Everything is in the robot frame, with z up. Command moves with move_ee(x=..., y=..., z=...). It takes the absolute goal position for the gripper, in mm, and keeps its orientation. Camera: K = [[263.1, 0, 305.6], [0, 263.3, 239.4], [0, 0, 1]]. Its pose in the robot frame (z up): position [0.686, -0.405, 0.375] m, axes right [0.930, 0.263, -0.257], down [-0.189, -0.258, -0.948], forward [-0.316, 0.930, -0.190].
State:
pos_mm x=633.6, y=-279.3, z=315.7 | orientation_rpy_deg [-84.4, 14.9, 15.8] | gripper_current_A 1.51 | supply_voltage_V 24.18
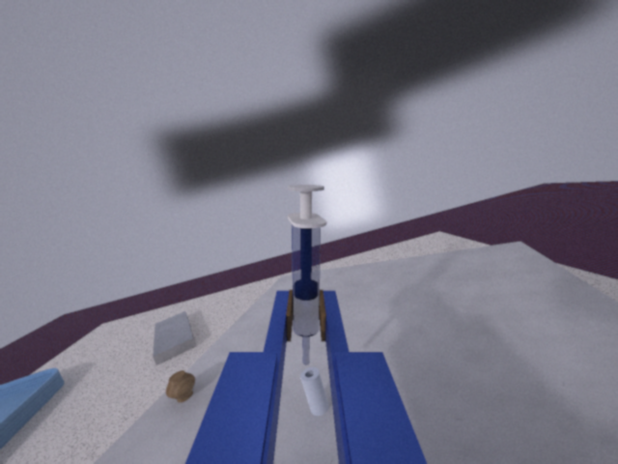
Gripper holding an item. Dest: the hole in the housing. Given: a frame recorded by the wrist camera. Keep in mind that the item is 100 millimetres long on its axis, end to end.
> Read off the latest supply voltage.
24.18 V

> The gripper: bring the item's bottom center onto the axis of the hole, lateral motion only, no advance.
move_ee(x=633.2, y=-278.0, z=315.7)
